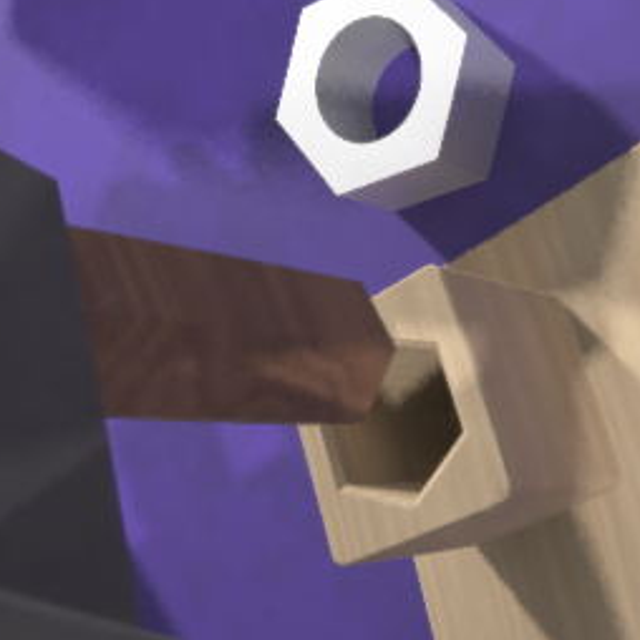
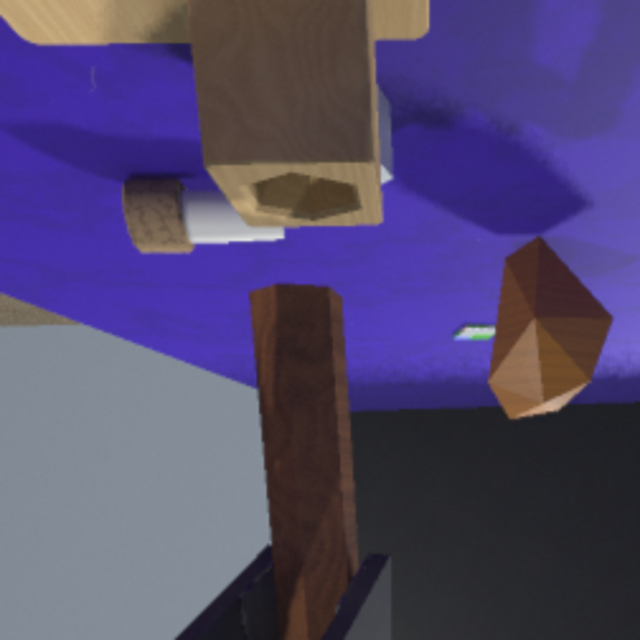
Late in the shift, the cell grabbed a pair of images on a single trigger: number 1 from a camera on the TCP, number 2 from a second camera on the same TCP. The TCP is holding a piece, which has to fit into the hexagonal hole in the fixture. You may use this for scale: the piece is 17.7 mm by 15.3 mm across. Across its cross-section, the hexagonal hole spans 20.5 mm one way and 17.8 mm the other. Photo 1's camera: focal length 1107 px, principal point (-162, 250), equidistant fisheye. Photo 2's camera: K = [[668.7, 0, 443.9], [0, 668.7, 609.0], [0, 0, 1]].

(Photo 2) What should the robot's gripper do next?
Twist the piece 10° clockwise, as seen from its tail end. Shift the piece 2 mm to the right and 7 mm toward the viewer. Then guide it straight in.
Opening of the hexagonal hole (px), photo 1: (387, 419)
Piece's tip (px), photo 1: (330, 354)
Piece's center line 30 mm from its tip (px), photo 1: (144, 334)
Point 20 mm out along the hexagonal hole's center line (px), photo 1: (291, 416)
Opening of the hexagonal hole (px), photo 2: (303, 198)
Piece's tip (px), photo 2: (296, 294)
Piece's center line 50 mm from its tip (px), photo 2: (316, 555)
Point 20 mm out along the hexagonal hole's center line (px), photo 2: (312, 320)
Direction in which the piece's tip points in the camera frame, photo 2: [-0.03, -0.97, -0.22]
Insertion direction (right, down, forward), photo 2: [-0.03, -0.97, -0.22]
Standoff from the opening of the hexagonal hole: 14 mm
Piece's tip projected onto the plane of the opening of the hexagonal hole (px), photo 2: (290, 211)
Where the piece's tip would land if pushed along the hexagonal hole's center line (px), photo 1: (395, 361)

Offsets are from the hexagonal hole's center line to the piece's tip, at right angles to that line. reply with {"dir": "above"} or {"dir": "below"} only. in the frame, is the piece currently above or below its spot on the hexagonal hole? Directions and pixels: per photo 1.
{"dir": "above"}
